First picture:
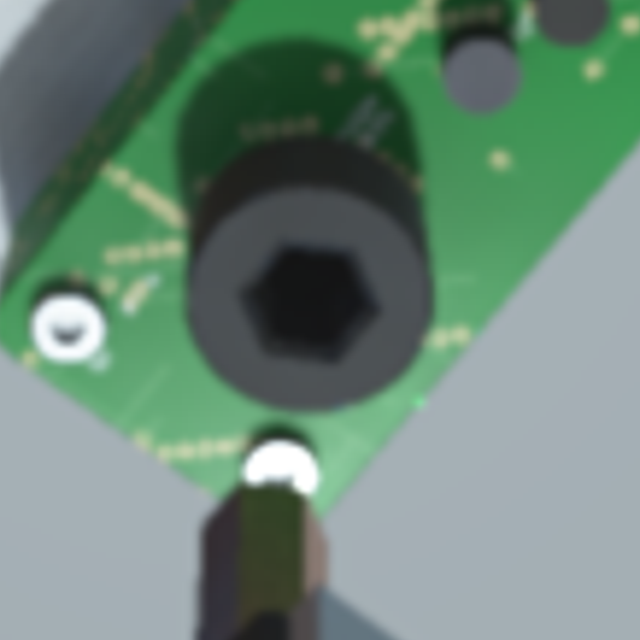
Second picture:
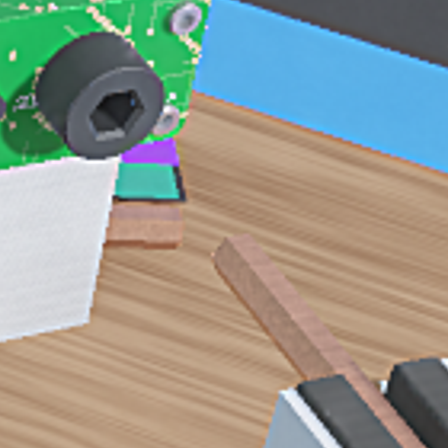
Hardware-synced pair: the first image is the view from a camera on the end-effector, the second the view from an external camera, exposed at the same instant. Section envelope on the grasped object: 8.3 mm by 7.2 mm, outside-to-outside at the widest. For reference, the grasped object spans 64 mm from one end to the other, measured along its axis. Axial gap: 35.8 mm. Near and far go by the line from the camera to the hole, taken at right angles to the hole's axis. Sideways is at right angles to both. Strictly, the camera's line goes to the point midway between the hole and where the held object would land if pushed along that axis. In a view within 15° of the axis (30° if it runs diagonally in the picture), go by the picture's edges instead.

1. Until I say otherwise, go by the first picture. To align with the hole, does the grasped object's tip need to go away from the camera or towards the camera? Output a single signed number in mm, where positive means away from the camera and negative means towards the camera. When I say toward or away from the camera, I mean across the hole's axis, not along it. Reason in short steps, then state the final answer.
The first picture: tip at (264, 528), hole at (309, 301)
The second picture: tip at (231, 251), hole at (115, 115)
Let g be the gap along the axis, d the offset away from the first picture's camera, and s the offset to the right in the first picture
s ≈ -3.1 mm
In the first picture it looks 14.6 mm out along the axis: 0.39 g + 0.92 d + 0.02 s = 14.6
In the second picture it looks 28.4 mm out along the axis: 0.73 g + 0.02 d - 0.68 s = 28.4
Solving: g = 36.0 mm, d = 0.7 mm
Answer: -0.7

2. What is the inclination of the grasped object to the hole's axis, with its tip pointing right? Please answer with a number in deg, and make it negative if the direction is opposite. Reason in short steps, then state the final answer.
Tip at (264, 528)
10 mm back along its center line: (263, 603)
If it were straight, that would be at (263, 603)
The difference has a component of 0.0 px right
At about 16.24 px/mm, that's 0.0 / 16.24 = 0.0 mm
Its rear end leans asin(0.0 / 10) = 0° that way
Answer: 0
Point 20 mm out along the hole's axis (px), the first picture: (310, 414)
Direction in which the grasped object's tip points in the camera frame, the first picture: [0.04, -0.31, 0.95]
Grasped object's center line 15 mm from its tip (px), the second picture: (278, 308)
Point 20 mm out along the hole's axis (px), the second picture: (172, 185)
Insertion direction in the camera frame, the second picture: [-0.37, -0.62, 0.69]
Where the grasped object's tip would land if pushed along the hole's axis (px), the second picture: (126, 122)
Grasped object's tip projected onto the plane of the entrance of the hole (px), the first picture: (268, 310)

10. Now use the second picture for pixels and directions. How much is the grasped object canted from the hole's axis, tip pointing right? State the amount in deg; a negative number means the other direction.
0
